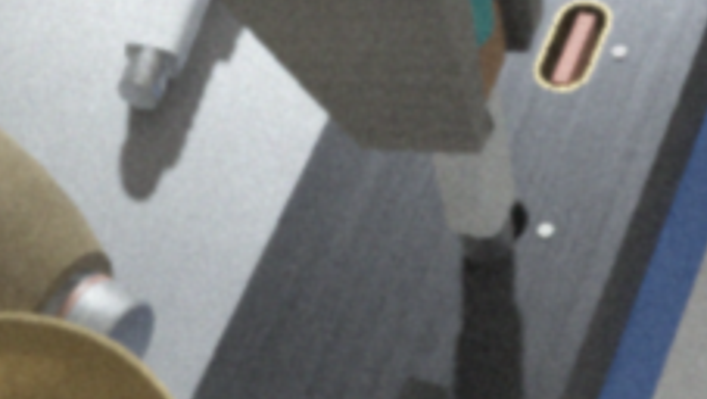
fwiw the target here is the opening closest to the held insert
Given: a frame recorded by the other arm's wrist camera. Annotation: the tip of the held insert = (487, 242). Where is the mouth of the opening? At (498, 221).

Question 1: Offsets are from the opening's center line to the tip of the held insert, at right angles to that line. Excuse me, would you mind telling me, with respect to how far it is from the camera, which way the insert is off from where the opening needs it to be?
Too near the camera

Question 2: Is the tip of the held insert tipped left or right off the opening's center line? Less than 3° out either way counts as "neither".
neither

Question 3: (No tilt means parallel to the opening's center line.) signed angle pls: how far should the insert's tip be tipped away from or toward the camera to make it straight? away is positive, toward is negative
+3°

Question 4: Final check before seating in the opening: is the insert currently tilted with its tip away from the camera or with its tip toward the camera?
It is tilted with its tip 3° toward the camera.
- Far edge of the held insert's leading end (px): (483, 221)
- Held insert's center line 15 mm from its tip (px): (475, 177)
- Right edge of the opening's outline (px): (526, 214)
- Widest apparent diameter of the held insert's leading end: 54 px
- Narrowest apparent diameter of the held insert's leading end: 42 px
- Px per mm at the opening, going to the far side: 5.4
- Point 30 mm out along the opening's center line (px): (472, 93)
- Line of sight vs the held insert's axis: 39°
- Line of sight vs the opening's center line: 36°

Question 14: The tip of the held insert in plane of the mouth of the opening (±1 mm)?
Yes
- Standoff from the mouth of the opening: 0.9 mm
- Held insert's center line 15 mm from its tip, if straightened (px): (474, 181)
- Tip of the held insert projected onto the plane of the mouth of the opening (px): (488, 245)
